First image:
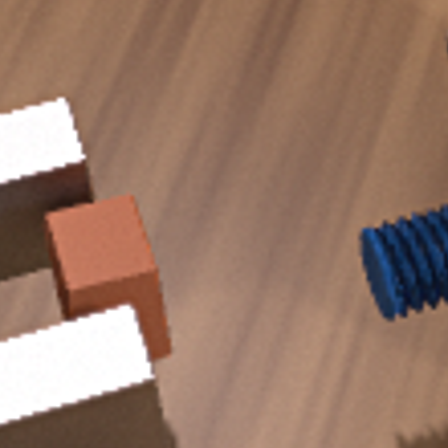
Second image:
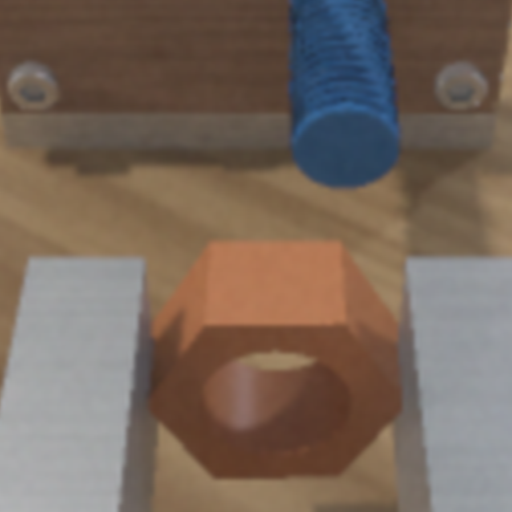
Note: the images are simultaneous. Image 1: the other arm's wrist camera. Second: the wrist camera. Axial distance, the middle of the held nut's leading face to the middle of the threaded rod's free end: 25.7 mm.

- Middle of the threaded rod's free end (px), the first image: [374, 275]
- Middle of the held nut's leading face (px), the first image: [148, 277]
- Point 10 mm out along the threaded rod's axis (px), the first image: [294, 299]
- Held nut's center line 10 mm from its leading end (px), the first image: [65, 298]
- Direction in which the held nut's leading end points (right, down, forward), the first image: [0.95, -0.23, 0.22]
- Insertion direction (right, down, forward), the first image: [0.95, -0.27, 0.17]
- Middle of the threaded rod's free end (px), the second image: [346, 151]
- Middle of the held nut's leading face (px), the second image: [275, 320]
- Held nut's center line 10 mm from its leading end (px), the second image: [275, 404]
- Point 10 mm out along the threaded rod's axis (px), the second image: [350, 215]
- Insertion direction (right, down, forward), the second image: [0.00, -0.70, 0.71]
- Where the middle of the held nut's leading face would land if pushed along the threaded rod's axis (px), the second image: [275, 138]
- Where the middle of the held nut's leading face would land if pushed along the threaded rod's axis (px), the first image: [353, 218]
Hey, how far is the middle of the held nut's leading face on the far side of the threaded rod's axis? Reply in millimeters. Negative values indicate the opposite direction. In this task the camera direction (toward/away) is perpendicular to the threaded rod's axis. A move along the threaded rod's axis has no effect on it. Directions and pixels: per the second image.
-2.1
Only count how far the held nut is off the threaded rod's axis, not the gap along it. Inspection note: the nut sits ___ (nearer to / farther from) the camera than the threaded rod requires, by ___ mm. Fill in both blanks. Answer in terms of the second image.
Nearer to, 2.1 mm
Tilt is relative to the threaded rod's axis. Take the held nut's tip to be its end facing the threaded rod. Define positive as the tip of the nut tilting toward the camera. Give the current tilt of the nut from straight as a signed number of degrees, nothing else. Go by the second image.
-4
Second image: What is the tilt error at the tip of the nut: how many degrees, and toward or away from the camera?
4° away from the camera
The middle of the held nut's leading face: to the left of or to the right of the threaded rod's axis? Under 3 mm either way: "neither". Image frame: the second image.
Left
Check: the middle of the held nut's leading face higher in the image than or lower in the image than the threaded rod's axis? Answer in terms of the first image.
Higher
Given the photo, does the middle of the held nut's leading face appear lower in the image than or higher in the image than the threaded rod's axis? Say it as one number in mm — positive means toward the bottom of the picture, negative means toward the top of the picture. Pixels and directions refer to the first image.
-7.3
